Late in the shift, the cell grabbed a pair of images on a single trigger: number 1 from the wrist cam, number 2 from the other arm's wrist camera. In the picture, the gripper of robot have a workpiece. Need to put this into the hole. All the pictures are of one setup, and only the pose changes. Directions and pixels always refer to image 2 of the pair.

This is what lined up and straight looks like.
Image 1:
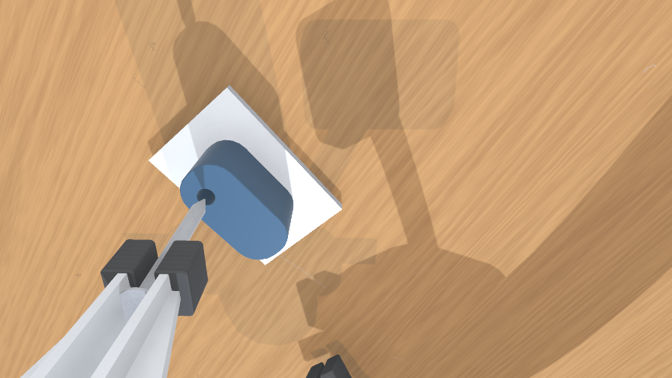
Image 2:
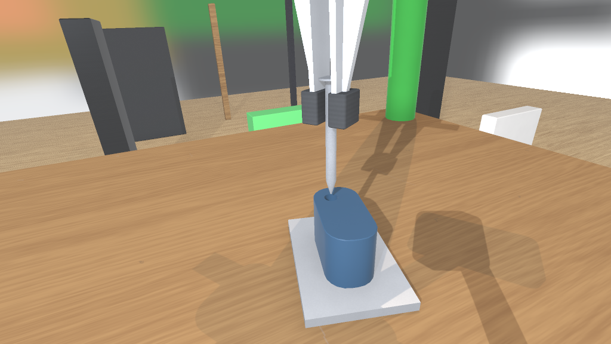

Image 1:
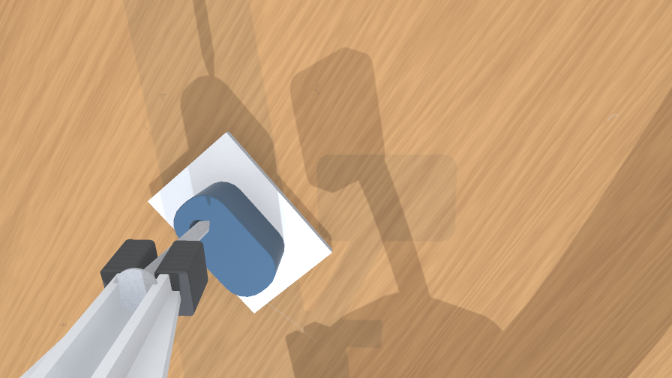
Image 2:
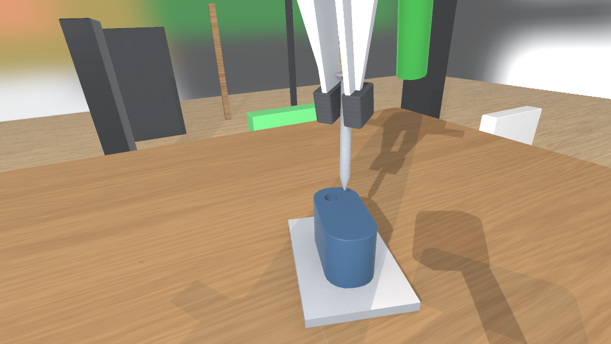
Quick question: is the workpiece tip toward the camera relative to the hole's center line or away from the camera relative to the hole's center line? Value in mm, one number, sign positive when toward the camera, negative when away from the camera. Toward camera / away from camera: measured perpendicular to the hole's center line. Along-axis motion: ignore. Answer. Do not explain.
-1.3
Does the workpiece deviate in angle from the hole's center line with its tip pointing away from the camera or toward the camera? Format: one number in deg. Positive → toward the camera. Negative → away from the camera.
0

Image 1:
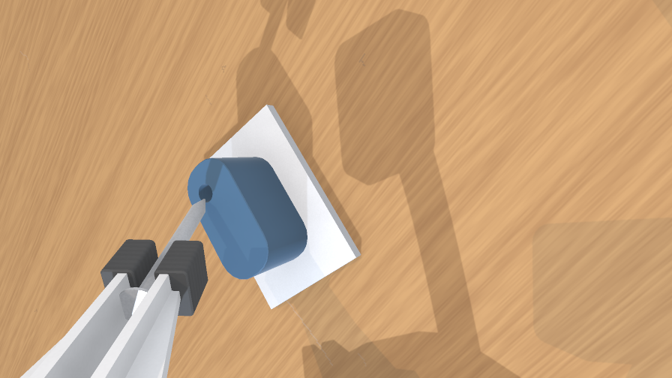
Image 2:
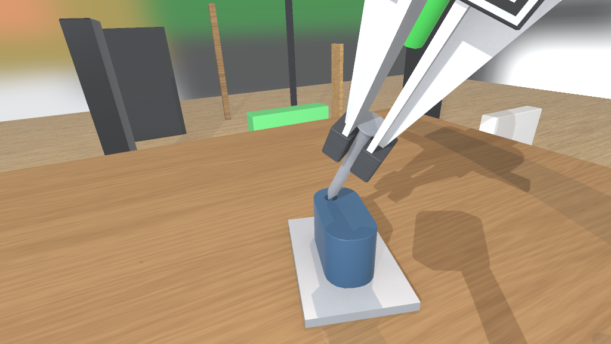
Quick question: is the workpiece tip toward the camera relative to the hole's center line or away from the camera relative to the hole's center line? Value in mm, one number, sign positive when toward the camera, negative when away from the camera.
2.5
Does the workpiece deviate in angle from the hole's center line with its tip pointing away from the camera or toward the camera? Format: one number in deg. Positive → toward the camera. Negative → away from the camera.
-31

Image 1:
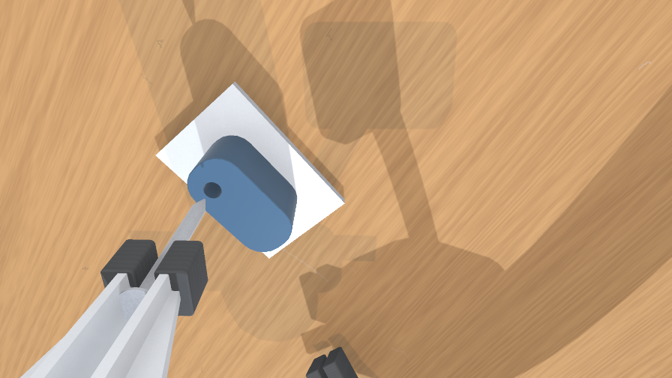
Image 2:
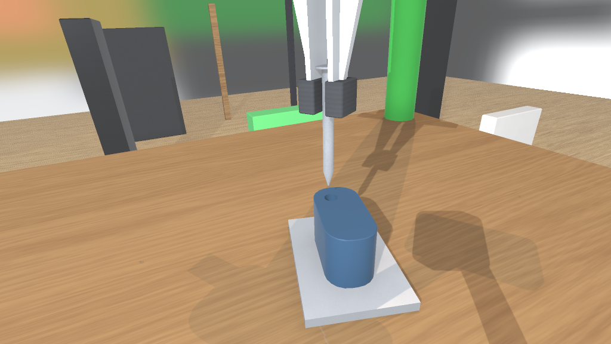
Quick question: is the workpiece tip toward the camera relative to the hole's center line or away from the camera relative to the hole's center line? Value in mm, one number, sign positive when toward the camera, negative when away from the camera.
-0.2
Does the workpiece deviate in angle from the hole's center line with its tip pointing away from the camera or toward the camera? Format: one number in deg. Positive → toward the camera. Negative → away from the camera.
0

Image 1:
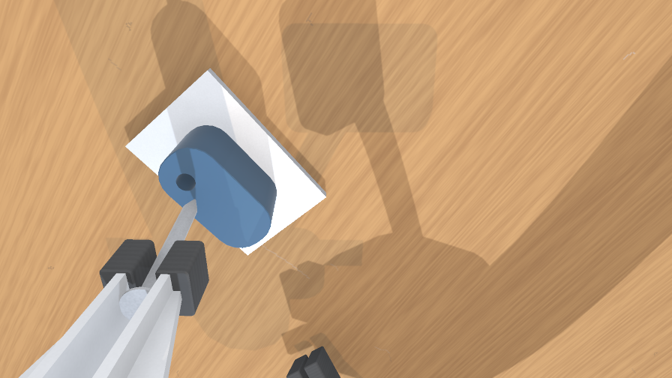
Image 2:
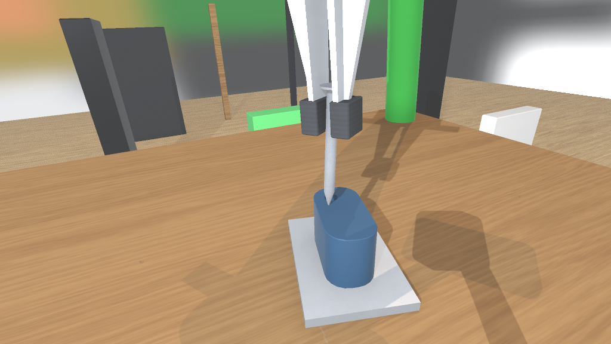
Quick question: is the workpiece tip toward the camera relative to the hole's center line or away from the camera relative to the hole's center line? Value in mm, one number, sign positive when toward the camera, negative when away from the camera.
8.7
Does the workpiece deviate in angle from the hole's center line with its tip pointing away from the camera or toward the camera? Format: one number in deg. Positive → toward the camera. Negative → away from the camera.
-1
